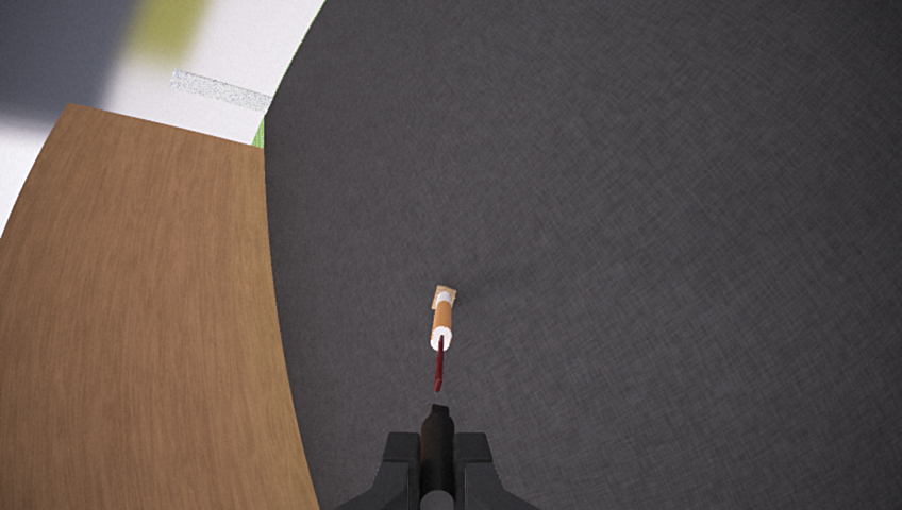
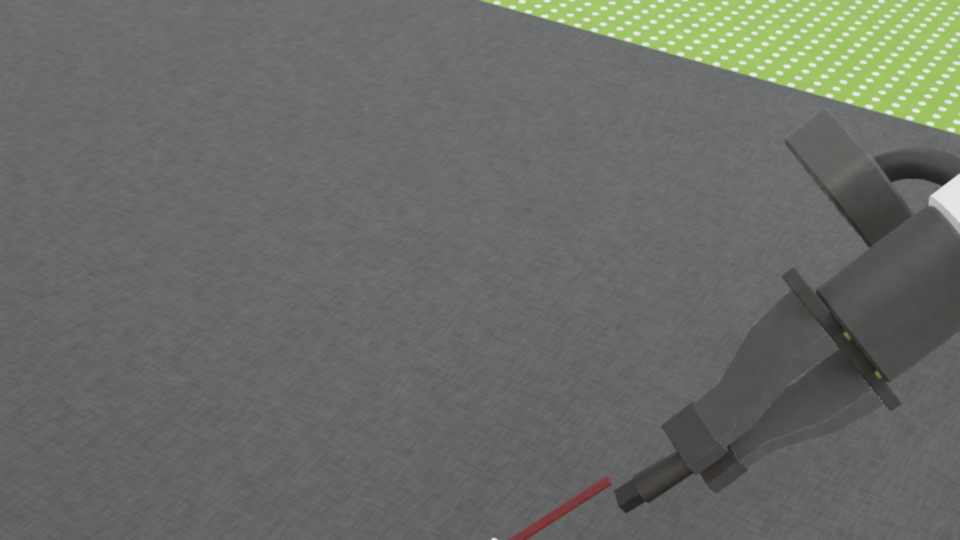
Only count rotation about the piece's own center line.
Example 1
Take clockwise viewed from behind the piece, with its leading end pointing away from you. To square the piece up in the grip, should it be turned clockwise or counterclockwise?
Counterclockwise
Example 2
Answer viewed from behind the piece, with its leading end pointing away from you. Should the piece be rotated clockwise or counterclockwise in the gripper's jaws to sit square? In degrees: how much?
Counterclockwise, 12 degrees
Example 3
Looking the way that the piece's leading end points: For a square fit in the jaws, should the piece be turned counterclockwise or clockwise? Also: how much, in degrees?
Counterclockwise, 12 degrees
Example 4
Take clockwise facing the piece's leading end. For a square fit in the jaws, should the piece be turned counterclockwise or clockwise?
Clockwise
